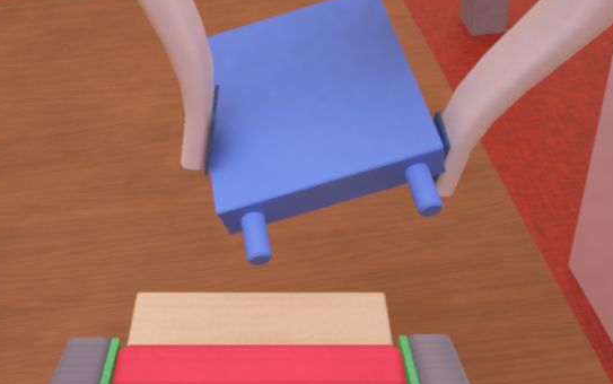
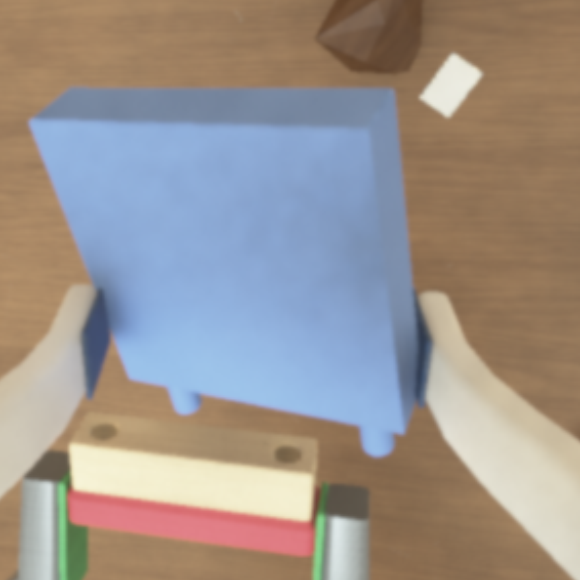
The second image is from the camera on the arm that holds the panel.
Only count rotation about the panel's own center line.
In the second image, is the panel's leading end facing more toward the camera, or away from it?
away

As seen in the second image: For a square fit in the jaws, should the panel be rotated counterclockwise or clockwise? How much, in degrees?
23 degrees counterclockwise

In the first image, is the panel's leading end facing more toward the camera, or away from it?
toward
